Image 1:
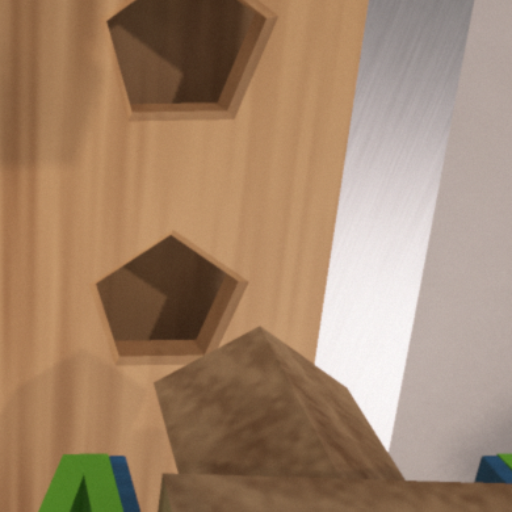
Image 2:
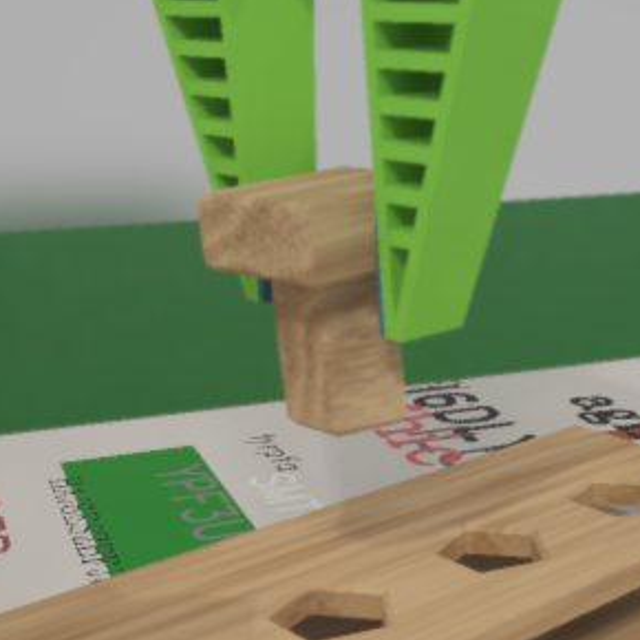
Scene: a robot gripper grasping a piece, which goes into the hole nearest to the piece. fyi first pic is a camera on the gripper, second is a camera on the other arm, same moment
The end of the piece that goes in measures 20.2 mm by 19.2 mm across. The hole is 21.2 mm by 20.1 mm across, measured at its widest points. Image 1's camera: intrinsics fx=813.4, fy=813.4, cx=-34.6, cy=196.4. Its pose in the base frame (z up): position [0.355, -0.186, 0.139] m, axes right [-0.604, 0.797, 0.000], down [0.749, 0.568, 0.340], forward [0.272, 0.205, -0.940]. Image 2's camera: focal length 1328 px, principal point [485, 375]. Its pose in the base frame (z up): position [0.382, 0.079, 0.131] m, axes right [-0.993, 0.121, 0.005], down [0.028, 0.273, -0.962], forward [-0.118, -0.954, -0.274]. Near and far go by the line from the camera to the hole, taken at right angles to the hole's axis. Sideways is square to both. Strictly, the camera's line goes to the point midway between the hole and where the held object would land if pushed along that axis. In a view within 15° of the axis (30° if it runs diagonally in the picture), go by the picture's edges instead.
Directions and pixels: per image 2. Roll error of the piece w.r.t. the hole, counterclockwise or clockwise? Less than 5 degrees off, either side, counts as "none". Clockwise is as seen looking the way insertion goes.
none
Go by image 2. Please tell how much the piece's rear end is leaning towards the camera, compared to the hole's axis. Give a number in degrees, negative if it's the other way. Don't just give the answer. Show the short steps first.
Tip at [353, 418]
30 mm back along its center line: [334, 239]
If it were straight, that would be at [349, 238]
The difference has a component of 0.2 px towards the camera
At about 1.1 px/mm, that's 0.2 / 1.1 = 0.2 mm
Its rear end leans asin(0.2 / 30) = 0° that way
So: 0
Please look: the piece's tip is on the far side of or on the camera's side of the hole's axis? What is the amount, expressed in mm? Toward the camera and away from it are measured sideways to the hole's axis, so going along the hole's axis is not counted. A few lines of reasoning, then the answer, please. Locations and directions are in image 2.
Image 2: tip at [353, 418], hole at [332, 609]
Image 1: tip at [242, 403], hole at [167, 306]
Let g be the gap along the axis, d the offset away from image 2's camera, and s the offset to the right in image 2
s ≈ 4.4 mm
In image 2 it looks 31.0 mm out along the axis: 0.9 g + 0.43 d = 31.0
In image 1 it looks 12.6 mm out along the axis: 0.51 g - 0.78 d - 0.36 s = 12.6
Solving: g = 32.9 mm, d = 3.3 mm
So: far side, 3.3 mm
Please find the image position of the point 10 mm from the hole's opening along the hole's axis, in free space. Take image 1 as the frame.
[184, 340]
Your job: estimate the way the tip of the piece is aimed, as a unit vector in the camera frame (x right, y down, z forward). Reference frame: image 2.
[0.07, 0.95, 0.29]
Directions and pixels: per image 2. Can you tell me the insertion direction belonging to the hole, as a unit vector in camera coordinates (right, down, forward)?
[-0.01, 0.96, 0.27]
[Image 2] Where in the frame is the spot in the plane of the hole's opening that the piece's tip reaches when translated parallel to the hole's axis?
[357, 600]
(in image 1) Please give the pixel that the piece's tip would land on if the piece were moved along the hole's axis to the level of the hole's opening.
[170, 273]
